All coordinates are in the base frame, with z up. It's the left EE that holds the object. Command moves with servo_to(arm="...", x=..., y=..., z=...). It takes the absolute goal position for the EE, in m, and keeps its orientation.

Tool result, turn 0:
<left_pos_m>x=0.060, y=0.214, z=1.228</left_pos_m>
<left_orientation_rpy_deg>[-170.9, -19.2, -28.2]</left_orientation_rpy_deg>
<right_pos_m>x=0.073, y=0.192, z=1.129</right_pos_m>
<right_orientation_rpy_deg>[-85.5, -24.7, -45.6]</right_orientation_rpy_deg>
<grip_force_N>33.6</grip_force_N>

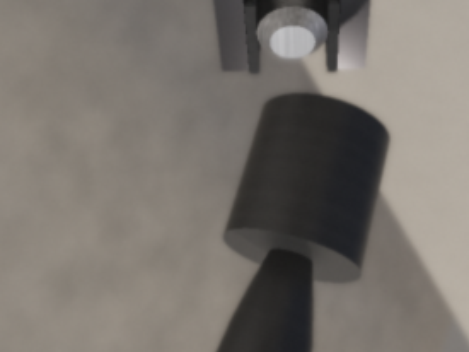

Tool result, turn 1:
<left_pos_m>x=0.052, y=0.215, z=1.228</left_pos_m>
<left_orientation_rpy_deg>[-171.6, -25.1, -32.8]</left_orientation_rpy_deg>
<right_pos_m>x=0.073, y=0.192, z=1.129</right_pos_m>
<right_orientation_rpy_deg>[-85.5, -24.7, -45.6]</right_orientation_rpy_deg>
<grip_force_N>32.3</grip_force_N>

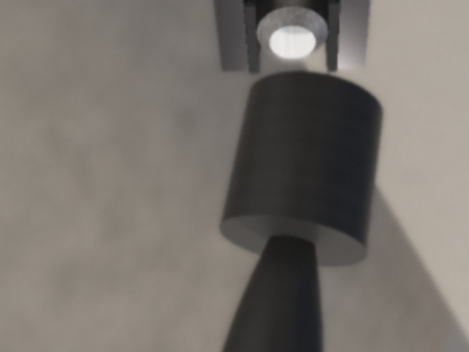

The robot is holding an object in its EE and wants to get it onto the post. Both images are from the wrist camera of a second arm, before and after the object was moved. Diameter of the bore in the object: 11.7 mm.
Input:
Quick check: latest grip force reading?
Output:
32.3 N
